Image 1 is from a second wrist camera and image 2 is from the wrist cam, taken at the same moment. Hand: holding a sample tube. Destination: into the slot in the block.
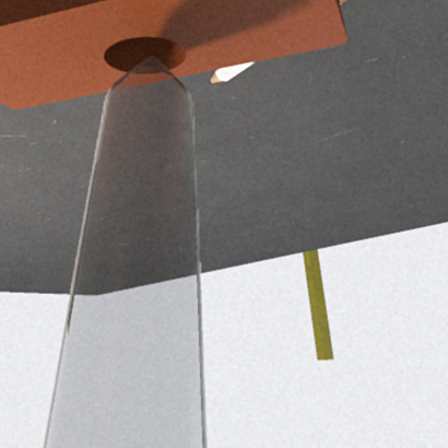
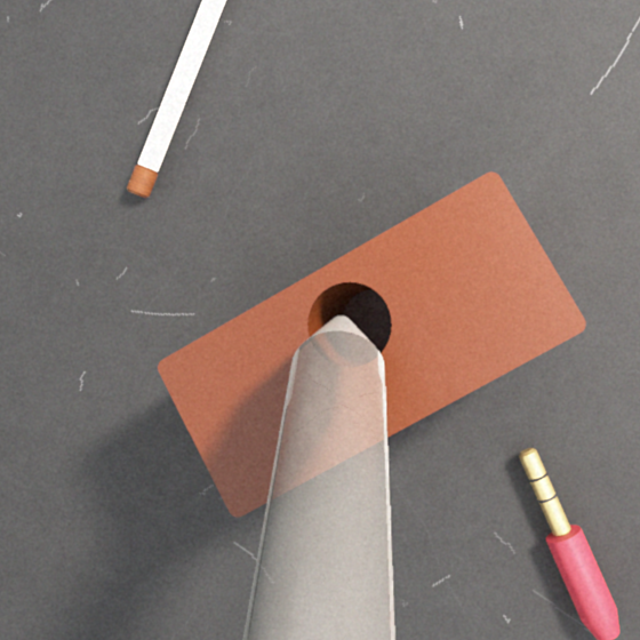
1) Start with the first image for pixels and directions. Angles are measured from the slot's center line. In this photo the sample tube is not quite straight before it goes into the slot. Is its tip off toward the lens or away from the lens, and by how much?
Away from the lens, 32°
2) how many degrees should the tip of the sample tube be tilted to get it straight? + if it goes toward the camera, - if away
+32°
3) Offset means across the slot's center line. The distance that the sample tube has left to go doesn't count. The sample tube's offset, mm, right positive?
1.7 mm
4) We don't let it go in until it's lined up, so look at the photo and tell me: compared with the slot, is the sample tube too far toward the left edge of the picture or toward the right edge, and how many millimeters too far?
Toward the right edge, 1.7 mm
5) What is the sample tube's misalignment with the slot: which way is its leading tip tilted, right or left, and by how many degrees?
Right, 3 degrees
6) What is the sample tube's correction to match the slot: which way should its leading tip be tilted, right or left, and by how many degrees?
Left, 3 degrees
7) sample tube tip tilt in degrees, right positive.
3
